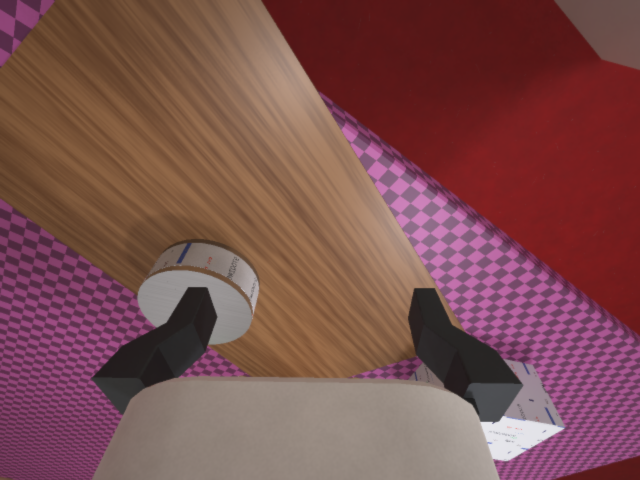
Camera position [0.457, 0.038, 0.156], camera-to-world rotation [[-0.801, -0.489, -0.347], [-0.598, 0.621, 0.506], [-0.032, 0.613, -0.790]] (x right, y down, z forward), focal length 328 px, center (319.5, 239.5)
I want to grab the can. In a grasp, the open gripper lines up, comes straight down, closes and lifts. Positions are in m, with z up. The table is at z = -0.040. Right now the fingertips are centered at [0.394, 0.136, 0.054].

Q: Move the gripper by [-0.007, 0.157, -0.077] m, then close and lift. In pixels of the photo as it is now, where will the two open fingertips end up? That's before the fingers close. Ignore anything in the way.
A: [168, 332] and [269, 333]

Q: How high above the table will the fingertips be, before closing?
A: 0.017 m

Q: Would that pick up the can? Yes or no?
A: No

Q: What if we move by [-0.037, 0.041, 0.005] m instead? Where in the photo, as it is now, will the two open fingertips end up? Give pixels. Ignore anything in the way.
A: [239, 376] and [405, 378]

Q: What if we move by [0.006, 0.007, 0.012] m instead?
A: [186, 326] and [394, 328]
